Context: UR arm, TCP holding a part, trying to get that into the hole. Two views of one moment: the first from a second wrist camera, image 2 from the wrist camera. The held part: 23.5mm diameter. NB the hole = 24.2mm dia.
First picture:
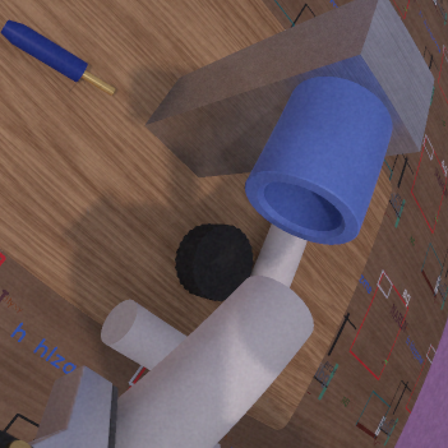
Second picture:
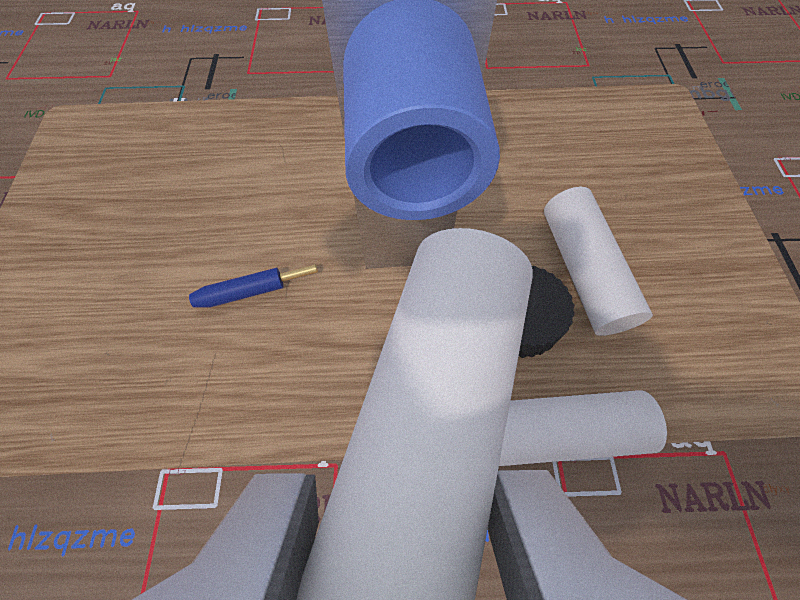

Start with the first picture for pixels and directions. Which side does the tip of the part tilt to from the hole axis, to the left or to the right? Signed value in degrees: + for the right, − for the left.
+12
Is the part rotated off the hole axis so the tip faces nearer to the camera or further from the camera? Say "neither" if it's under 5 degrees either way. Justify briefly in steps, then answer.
If it were straight, the part would be seen about 77° from end-on
It's seen about 59° from end-on
Its tail end leans 77 - 59 = 18° nearer to the camera, so its tip points further from the camera
Final answer: Further
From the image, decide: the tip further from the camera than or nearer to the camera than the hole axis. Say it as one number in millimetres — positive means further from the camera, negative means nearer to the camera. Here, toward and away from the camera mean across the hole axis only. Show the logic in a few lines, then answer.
The first picture: tip at (276, 309), hole at (300, 211)
The second picture: tip at (472, 268), hole at (422, 173)
Let g be the gap along the axis, d the offset away from the first picture's camera, and s the offset to the right in the first picture
s ≈ 5.9 mm
In the first picture it looks 26.0 mm out along the axis: 0.9 g + 0.44 d - 0.01 s = 26.0
In the second picture it looks 7.6 mm across the axis (right is positive): 0.61 d + 0.8 s = 7.6
Solving: g = 26.6 mm, d = 4.7 mm
Final answer: +4.7
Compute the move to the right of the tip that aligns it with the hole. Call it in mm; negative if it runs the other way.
-5.9
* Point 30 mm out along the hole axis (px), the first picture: (252, 306)
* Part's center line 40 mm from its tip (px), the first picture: (171, 418)
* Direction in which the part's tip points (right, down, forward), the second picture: [0.29, -0.84, 0.46]
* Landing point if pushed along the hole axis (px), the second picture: (455, 168)
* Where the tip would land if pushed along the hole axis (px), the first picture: (315, 226)
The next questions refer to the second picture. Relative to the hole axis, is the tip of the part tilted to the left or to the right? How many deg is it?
Right, 20 degrees
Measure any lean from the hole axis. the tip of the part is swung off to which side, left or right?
right
